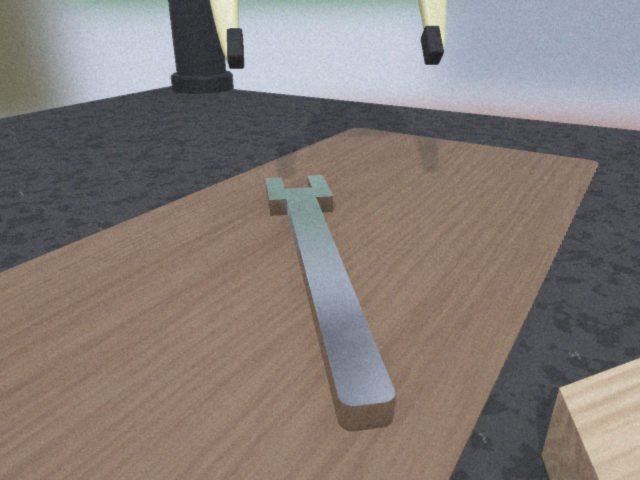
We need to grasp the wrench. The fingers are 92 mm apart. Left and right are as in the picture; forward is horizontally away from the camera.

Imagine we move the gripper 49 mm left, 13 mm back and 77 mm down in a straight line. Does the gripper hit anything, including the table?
No
